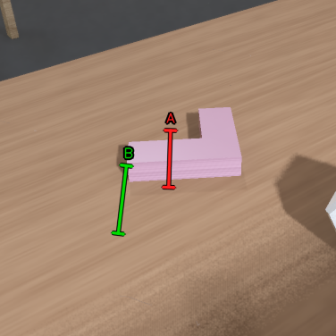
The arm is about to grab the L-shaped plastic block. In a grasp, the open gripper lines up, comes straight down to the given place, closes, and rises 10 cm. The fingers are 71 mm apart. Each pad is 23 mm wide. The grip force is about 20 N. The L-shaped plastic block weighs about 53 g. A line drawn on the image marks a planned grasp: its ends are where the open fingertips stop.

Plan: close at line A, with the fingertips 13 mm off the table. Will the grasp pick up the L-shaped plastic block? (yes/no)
yes
